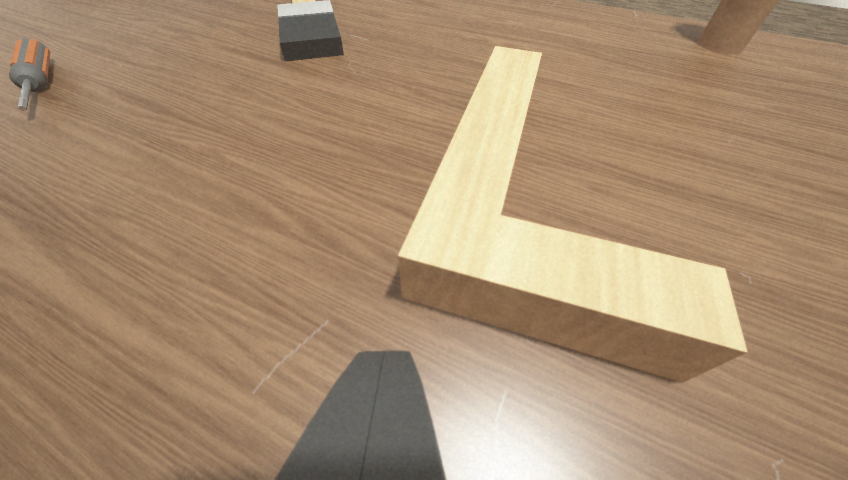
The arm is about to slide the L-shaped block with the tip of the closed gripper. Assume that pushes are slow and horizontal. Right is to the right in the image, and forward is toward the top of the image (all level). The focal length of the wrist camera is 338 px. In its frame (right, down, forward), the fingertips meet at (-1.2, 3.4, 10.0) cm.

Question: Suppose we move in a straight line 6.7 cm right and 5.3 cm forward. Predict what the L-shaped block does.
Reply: It slides, and turns counterclockwise by about 20° (seen from above).

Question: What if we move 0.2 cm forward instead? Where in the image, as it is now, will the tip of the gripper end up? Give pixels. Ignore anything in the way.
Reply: (385, 348)

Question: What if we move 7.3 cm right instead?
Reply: (632, 356)

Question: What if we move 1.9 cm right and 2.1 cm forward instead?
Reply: (447, 293)

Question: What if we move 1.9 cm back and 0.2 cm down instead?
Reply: (380, 428)
